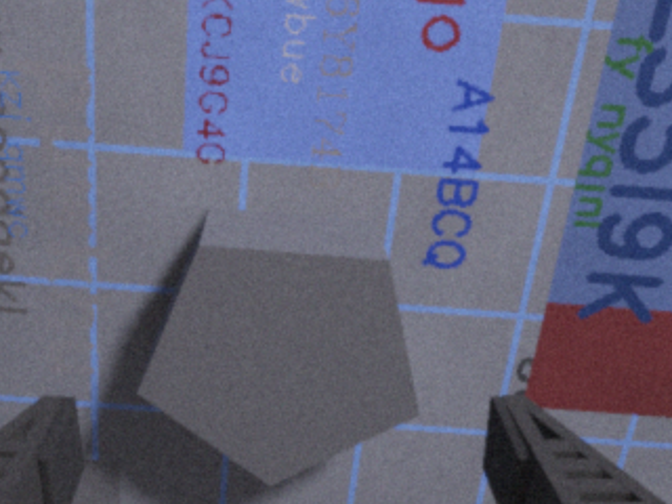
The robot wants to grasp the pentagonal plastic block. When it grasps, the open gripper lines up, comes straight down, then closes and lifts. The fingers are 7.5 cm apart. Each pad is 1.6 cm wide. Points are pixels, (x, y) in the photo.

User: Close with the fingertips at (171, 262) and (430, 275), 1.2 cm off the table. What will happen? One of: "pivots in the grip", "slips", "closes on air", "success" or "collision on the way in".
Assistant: success
